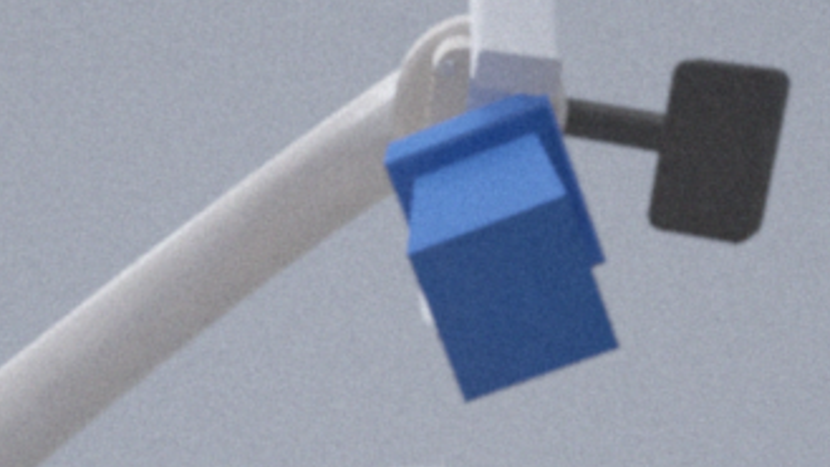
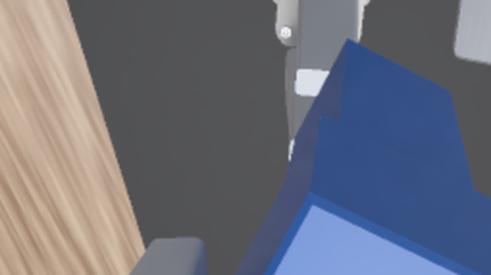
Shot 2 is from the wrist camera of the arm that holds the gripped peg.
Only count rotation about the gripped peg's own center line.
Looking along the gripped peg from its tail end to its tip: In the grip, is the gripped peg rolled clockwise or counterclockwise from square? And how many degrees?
29° clockwise
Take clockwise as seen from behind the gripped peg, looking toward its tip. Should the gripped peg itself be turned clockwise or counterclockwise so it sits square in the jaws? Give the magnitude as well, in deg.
29° counterclockwise
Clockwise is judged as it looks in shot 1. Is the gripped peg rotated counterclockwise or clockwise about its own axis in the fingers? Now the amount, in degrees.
29° counterclockwise
